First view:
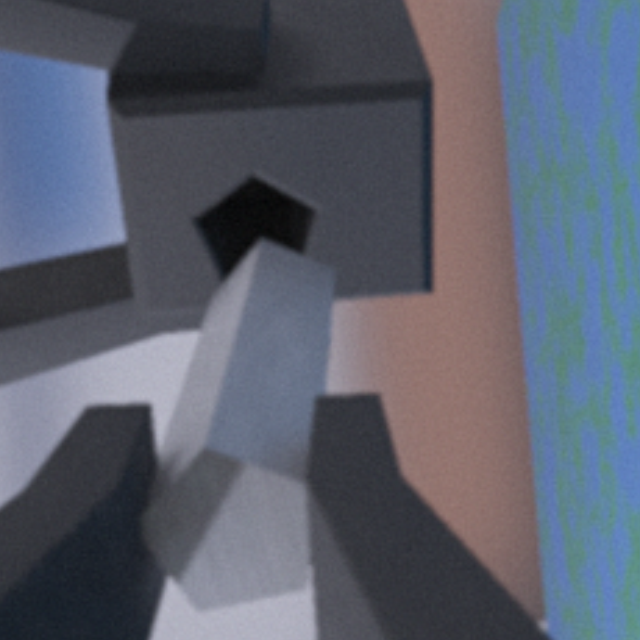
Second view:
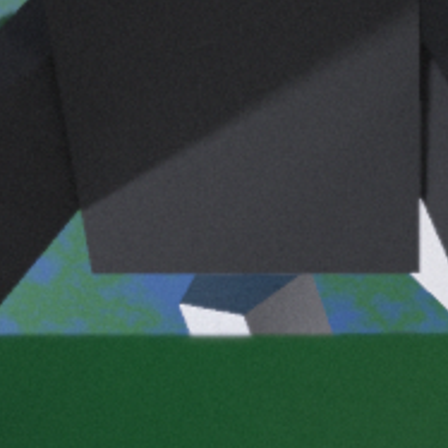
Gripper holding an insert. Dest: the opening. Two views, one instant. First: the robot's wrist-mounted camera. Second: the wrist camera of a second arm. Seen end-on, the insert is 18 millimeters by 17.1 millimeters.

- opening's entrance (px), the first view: (259, 233)
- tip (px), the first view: (279, 302)
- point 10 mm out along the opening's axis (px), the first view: (262, 267)
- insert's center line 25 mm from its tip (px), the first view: (266, 364)
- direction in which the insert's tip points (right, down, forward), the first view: [-0.02, -0.39, 0.92]
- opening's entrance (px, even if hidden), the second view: (243, 176)
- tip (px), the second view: (244, 273)
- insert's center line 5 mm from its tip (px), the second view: (255, 302)
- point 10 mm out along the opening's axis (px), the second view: (248, 237)
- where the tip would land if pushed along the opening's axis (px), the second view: (234, 166)
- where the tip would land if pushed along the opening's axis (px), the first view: (272, 240)
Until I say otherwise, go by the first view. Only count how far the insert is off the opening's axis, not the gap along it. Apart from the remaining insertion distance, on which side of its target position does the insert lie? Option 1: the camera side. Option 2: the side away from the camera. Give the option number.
2
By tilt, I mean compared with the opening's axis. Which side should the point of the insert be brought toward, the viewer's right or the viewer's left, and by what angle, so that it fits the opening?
The viewer's left, 6°
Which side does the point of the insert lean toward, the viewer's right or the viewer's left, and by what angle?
The viewer's right, 6°
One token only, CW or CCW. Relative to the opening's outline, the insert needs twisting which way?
CW
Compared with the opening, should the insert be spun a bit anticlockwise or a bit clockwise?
clockwise
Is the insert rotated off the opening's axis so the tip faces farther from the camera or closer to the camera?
farther
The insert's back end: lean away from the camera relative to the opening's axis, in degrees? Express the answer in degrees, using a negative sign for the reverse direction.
-14
